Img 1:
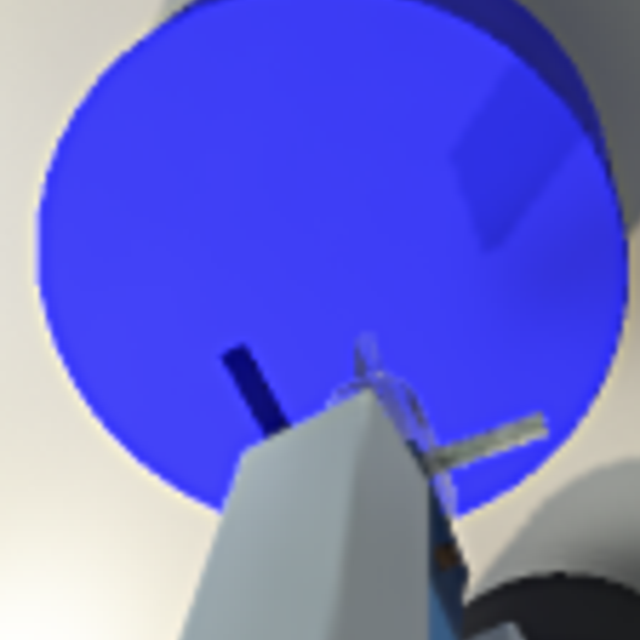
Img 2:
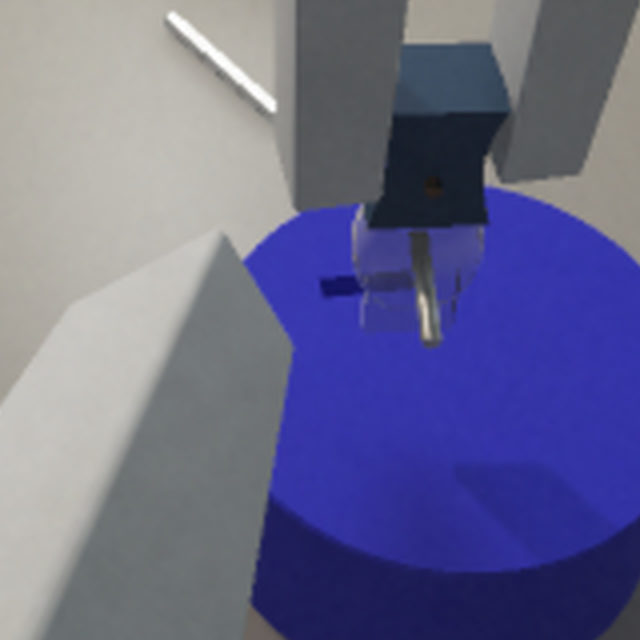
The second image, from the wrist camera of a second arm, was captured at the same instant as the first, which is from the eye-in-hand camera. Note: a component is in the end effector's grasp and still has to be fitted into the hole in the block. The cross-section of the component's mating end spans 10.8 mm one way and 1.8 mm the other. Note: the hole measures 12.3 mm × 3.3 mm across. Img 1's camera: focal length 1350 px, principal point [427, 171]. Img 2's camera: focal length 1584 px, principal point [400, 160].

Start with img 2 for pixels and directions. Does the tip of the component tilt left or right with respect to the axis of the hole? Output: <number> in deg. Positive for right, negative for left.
1

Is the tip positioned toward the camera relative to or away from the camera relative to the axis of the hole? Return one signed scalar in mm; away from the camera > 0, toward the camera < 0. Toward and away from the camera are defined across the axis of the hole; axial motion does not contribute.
-15.7

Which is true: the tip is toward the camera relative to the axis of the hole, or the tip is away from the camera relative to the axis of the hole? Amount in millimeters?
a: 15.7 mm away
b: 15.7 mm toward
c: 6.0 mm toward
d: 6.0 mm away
b

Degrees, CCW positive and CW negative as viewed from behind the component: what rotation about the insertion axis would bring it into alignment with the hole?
5°

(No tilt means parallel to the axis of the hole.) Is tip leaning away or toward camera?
away

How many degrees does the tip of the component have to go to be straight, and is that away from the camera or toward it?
7°, toward the camera

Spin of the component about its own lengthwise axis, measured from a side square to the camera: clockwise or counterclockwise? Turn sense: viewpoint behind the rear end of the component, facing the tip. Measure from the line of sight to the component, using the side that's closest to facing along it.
Counterclockwise

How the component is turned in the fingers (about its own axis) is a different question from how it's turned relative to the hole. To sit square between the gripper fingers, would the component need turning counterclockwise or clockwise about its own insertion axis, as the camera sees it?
Counterclockwise
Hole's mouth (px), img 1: [258, 396]
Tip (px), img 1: [382, 381]
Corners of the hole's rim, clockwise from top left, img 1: [218, 354], [245, 342], [297, 437], [270, 448]
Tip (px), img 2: [406, 325]
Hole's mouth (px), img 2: [366, 283]
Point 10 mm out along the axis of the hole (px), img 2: [372, 233]
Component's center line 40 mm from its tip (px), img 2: [434, 110]
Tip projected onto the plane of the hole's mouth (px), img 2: [397, 384]
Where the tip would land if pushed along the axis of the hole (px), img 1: [392, 332]
